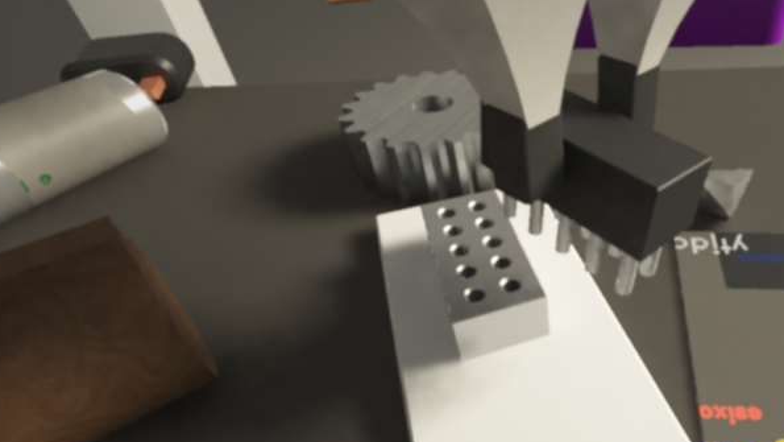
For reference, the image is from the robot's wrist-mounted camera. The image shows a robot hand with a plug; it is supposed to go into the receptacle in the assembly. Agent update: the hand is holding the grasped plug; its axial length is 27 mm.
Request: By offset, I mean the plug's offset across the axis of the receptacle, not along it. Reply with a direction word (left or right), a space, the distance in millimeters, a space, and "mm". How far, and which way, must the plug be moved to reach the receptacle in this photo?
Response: left 22 mm

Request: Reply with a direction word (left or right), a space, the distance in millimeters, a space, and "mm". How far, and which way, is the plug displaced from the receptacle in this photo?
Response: right 22 mm

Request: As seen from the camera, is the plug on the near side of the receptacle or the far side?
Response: near

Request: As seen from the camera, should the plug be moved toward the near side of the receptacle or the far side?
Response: far

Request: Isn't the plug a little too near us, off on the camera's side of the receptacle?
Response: Yes

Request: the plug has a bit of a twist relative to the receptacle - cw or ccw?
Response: ccw

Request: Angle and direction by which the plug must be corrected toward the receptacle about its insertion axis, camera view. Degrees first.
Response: 27° clockwise

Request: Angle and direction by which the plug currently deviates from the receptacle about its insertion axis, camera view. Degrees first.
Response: 27° counterclockwise

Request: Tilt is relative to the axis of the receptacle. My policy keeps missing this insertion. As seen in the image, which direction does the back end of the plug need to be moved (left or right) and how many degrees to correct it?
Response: Left, 8 degrees

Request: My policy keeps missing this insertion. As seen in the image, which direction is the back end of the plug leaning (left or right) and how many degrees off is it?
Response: Right, 8 degrees

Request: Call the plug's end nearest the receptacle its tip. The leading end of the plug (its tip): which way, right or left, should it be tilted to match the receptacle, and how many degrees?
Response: Right, 8°
